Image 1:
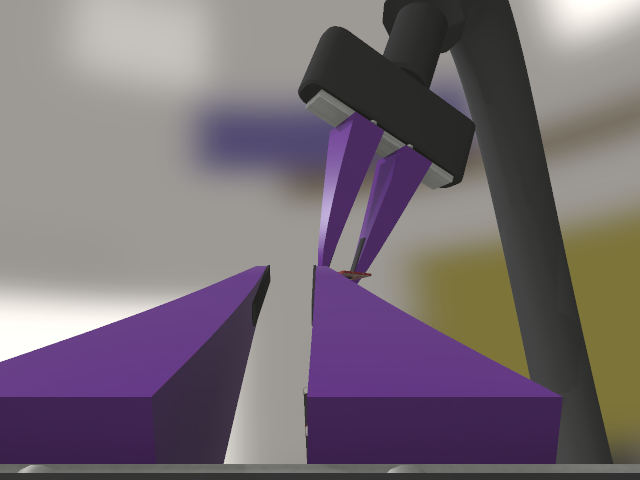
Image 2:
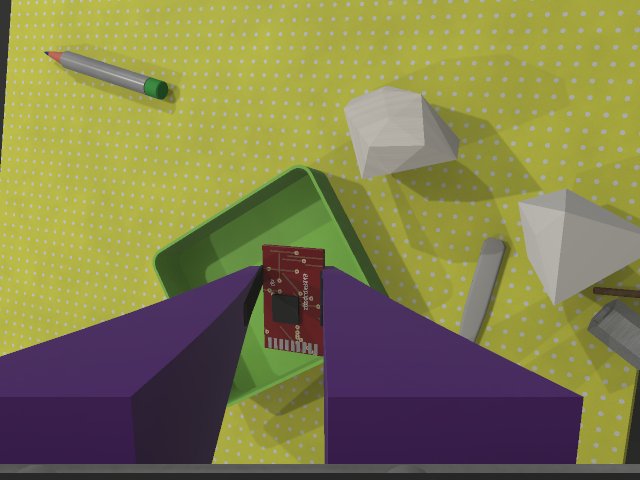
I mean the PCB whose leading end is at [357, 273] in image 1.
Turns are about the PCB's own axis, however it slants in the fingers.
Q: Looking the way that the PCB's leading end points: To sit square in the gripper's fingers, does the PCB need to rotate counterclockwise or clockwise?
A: counterclockwise
